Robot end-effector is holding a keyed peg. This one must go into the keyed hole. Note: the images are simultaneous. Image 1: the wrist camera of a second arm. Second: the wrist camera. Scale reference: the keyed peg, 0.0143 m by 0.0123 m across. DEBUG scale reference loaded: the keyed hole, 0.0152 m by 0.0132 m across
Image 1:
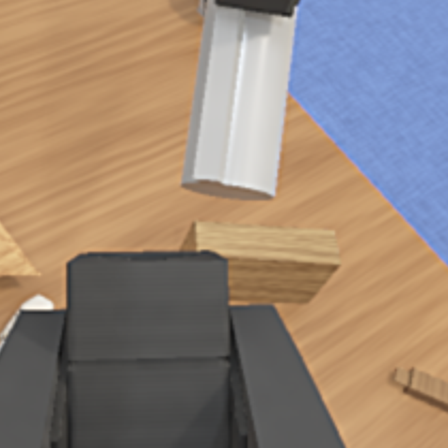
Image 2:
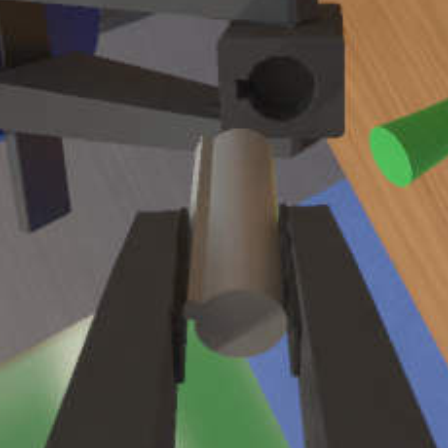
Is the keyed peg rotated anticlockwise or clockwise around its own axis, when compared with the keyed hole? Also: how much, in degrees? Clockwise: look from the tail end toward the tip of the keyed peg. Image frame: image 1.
26° clockwise
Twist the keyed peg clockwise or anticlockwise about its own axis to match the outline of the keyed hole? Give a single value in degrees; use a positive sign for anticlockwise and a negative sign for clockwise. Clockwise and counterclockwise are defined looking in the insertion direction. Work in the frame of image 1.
26
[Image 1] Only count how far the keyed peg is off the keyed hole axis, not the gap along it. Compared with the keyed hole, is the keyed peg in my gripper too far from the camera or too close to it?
It's too close to the camera.
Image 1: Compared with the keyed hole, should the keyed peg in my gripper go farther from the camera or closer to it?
It should go farther from the camera.
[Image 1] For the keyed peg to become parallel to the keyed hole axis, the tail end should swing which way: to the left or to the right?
Left
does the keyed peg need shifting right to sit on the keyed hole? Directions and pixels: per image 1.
no
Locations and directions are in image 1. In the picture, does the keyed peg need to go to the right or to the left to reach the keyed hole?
It needs to go to the left.
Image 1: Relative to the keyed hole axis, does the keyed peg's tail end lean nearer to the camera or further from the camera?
Further
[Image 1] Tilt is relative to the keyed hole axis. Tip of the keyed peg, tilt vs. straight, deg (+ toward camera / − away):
7°
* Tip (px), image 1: (227, 191)
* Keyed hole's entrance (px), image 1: (147, 255)
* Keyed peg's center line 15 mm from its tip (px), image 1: (241, 81)
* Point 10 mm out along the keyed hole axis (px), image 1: (146, 183)
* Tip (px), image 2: (240, 157)
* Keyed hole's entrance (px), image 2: (281, 88)
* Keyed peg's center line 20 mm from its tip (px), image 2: (240, 224)
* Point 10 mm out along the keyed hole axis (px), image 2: (277, 106)
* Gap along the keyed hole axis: 0.009 m
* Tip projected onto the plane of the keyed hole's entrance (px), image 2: (245, 139)
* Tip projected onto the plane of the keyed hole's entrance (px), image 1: (228, 257)
